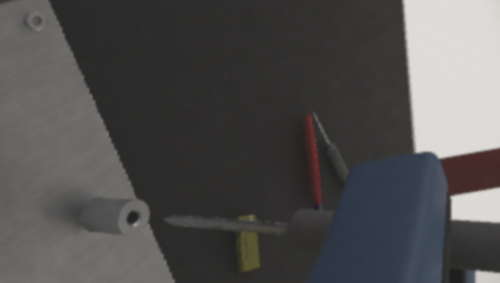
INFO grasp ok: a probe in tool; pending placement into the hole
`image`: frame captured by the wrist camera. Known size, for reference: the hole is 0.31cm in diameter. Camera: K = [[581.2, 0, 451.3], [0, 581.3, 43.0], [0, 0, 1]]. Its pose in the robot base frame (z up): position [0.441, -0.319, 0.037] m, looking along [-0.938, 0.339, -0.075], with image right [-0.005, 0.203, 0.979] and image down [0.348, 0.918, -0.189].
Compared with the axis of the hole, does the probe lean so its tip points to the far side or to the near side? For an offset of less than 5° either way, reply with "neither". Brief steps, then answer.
Tip at [164, 219]
50 mm back along its center line: [348, 234]
If it were straight, that would be at [348, 234]
The difference has a component of 0.0 px to the near side
At about 2.86 px/mm, that's 0.0 / 2.86 = 0.0 mm
Its rear end leans asin(0.0 / 50) = 0° that way
Answer: neither
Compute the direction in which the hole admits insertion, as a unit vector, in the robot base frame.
[-0.35, 0.01, -0.94]
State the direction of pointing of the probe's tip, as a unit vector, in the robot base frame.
[-0.35, 0.01, -0.94]
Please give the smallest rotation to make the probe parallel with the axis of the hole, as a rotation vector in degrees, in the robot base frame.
[0, 0, 0]
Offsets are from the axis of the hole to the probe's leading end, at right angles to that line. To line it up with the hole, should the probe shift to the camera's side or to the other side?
the camera's side
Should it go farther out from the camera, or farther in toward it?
Farther in toward the camera, 1.5 mm.
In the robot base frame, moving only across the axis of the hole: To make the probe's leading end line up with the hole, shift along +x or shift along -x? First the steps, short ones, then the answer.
Move toward the bottom of the picture ≈ 0.3 mm, along [0.63, 0.74, -0.23]
Move to the far side ≈ -1.5 mm, along [-0.69, 0.67, 0.27]
x: 0.3 × 0.63 + -1.5 × -0.69 = 1.2 mm
Answer: +x
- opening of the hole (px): [134, 217]
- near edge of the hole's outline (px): [128, 217]
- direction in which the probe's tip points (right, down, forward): [-0.91, 0.06, 0.40]
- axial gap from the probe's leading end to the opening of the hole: 7.8 mm
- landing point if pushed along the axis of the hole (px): [140, 217]
